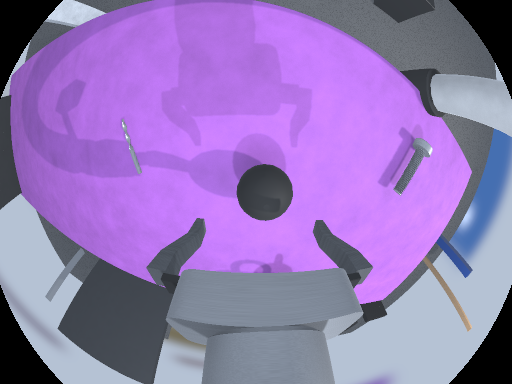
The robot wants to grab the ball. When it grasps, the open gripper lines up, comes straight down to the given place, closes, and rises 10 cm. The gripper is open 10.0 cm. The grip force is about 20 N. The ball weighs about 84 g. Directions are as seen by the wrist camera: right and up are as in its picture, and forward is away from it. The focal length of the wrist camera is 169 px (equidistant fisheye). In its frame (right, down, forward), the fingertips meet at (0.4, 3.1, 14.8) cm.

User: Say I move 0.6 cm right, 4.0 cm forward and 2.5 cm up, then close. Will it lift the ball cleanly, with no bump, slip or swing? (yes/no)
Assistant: yes
